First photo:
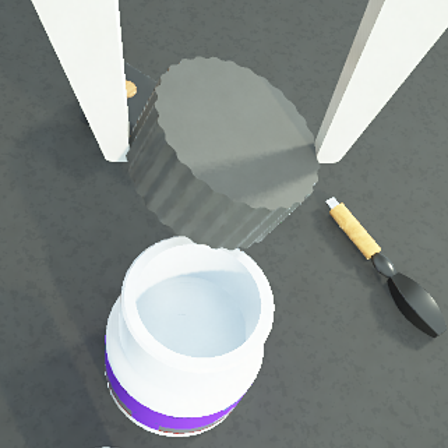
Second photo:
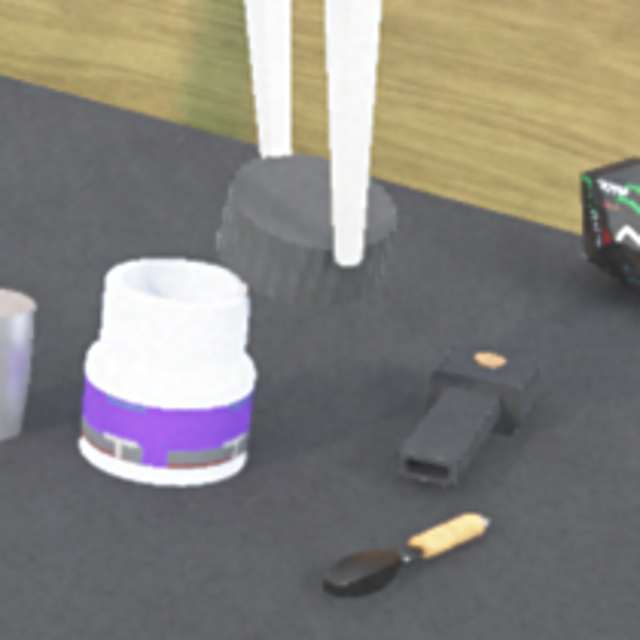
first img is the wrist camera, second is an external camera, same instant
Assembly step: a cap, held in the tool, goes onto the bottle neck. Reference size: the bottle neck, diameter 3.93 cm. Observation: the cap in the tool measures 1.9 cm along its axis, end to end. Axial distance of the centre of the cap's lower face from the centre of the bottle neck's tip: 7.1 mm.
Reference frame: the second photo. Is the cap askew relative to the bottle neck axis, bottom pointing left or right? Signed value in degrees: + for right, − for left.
-6

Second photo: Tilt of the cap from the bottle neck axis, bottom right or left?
left

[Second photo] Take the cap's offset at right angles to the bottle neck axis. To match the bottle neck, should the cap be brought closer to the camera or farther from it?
Closer

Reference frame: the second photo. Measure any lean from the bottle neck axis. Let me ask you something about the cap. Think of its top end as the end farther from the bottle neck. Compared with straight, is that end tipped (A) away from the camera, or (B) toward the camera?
B

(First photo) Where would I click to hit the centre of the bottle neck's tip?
[198, 298]

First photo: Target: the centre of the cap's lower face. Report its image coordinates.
[206, 175]

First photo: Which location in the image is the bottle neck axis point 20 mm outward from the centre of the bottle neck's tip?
[212, 257]

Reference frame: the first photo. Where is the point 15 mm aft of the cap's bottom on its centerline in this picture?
[234, 139]

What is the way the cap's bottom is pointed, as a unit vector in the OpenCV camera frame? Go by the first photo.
[-0.41, 0.42, 0.81]

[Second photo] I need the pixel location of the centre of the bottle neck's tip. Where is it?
[178, 281]

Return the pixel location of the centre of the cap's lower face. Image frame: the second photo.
[298, 257]

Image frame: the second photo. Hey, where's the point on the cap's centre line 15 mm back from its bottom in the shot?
[310, 212]

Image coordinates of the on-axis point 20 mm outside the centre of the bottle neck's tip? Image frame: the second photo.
[185, 211]

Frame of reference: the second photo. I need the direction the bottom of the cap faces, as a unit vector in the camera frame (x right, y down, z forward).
[-0.13, 0.75, 0.65]

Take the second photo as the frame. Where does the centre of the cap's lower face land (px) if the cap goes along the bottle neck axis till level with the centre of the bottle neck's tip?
[295, 281]

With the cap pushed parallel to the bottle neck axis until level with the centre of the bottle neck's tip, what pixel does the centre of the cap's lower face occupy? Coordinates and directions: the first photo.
[201, 192]

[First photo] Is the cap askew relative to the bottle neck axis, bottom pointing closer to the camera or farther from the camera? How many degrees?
closer, 5 degrees

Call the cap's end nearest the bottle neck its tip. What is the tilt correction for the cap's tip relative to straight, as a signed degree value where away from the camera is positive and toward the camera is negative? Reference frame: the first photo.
+5°

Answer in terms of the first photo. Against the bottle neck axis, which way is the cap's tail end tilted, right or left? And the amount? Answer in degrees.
right, 17 degrees
